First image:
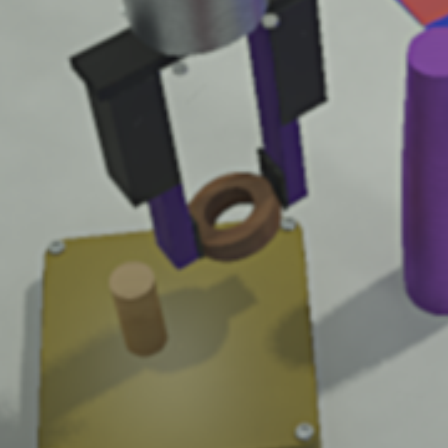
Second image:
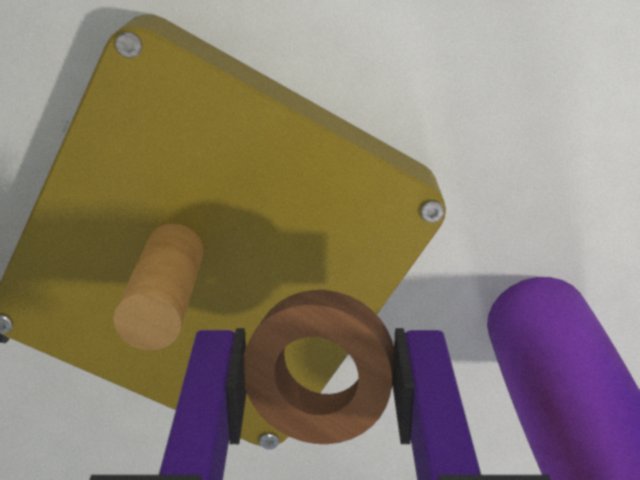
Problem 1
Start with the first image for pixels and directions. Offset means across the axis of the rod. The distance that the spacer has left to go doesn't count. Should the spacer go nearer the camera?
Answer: Yes
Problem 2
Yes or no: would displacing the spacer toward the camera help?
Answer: Yes
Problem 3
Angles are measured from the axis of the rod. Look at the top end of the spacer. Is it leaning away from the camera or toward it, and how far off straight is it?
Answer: Away from the camera, 6 degrees
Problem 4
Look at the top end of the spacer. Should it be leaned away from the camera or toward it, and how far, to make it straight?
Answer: Toward the camera, 6 degrees
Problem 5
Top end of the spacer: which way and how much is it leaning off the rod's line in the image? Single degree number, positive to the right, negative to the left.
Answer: -13°
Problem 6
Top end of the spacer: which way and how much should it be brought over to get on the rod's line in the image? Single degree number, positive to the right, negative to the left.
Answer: 13°
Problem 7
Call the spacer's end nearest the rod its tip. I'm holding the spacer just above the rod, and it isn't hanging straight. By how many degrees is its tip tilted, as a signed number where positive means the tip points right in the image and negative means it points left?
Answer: 13°
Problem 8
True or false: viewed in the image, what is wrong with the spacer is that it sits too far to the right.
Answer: True
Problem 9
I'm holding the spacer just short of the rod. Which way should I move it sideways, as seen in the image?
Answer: Left.
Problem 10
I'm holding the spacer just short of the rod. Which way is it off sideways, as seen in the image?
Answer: Right.
